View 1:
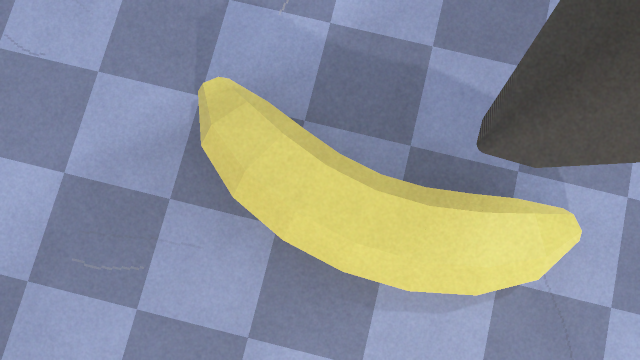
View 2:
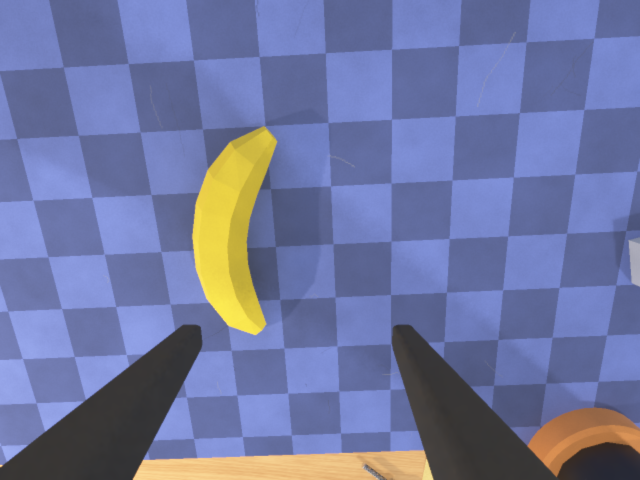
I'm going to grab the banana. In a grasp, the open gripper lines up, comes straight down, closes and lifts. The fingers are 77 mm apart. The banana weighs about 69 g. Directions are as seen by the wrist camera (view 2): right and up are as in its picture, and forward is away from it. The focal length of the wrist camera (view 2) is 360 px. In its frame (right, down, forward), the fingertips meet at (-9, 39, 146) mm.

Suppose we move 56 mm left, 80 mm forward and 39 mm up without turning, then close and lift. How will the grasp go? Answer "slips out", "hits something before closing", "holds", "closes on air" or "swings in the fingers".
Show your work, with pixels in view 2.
Open fingertips: (153, 239) and (276, 239)
Their height above the table: 9 mm
Way in: clear.
The fingers overlap it by 20 mm from their tips.
Width at the pads: 33 mm
Once gripped, the pads press on it about 5° from head-on.
Weight: about 69 g
Center of mass: (229, 239), 6 mm horizontally from the middle of where it's gripped
The pads can hold that.
Answer: holds
